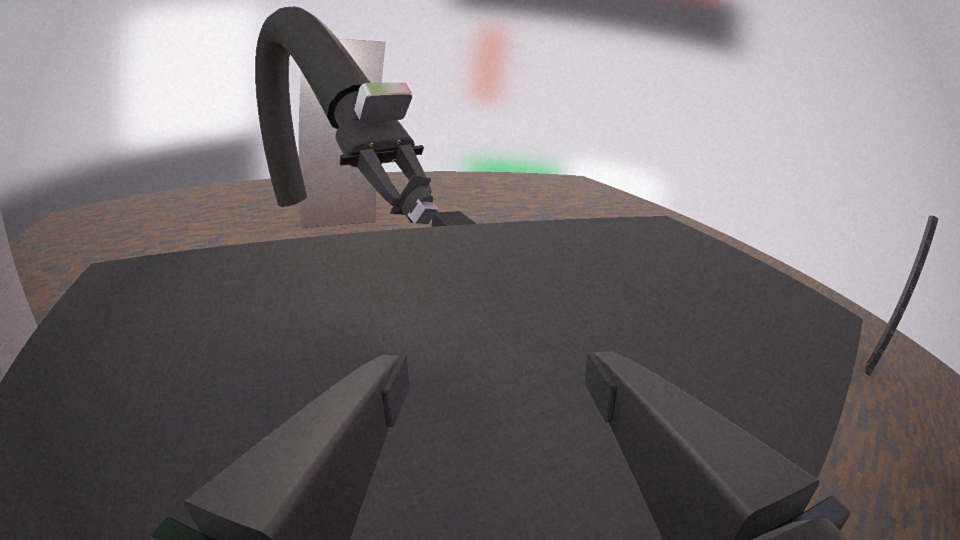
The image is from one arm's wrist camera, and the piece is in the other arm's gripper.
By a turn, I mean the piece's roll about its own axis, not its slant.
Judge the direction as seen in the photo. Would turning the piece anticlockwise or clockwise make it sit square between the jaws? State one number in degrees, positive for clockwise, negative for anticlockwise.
-22.4

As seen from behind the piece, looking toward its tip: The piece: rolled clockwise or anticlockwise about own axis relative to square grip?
Anticlockwise

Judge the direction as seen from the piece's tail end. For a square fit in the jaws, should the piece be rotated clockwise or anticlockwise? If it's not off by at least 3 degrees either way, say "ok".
Clockwise
